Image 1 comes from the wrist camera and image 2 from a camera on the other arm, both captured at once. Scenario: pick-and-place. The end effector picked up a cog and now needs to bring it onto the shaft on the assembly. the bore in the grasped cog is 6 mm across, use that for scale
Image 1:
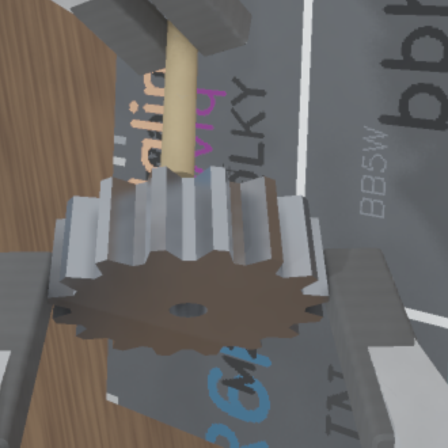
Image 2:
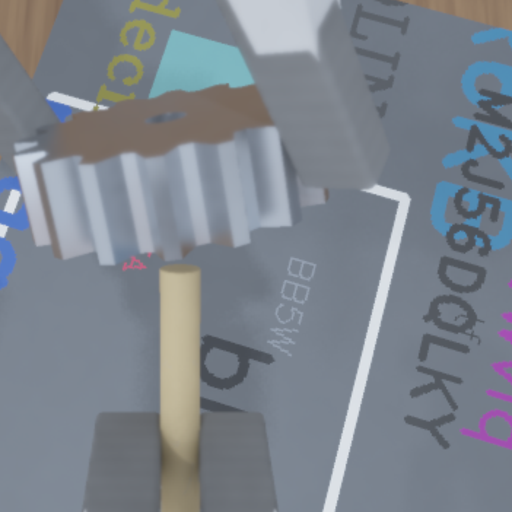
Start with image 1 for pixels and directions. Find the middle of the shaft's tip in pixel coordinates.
(177, 176)

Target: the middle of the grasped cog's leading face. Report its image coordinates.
(187, 233)

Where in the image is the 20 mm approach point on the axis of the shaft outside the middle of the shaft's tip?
(172, 301)

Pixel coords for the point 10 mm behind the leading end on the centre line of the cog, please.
(187, 292)

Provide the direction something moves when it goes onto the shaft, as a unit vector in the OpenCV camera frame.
[0.04, -0.89, 0.45]

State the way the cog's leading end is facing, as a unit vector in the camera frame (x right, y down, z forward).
[-0.01, -0.76, 0.65]

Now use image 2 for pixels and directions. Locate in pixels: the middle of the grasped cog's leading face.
(181, 203)

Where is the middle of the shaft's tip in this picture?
(180, 268)

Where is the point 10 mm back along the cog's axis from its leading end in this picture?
(169, 137)

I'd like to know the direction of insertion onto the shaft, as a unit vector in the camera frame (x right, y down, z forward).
[0.00, 0.99, 0.15]

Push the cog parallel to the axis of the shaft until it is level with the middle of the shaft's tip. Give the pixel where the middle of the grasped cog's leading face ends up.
(181, 263)

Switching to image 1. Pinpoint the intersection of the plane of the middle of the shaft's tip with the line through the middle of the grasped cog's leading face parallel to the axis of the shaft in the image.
(188, 182)

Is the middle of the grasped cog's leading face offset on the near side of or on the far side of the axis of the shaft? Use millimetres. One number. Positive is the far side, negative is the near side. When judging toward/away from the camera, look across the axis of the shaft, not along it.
2.9

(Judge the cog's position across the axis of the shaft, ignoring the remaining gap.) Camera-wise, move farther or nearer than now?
Nearer

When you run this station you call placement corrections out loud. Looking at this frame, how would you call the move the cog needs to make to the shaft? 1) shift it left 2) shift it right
1

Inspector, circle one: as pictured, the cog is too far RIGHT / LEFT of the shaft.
Right

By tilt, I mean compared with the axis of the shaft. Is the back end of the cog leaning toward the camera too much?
Yes

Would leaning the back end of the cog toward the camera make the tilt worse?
Yes

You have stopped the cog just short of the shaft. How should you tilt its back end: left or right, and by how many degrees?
Left, 2°

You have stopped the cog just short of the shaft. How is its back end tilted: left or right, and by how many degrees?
Right, 2°
